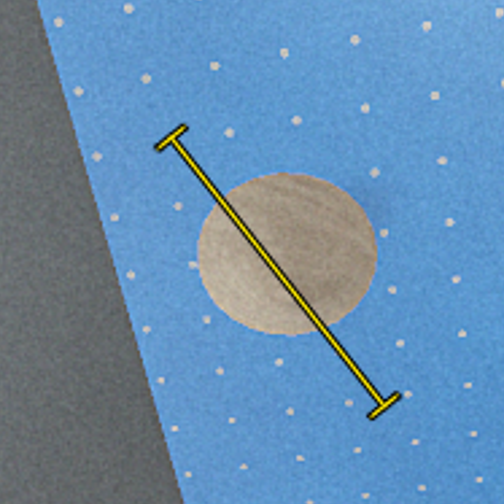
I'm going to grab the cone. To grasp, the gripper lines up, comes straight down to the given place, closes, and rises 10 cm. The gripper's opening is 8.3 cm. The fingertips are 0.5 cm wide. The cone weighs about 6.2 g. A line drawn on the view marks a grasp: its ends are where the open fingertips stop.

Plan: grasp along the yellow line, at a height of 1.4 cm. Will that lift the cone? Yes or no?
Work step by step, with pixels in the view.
Open fingertips: (171, 137) and (384, 406)
Way in: clear.
The fingers overlap it by 0.6 cm from their tips.
They meet a corner or a slope.
That's too steep for friction to hold.
Answer: No
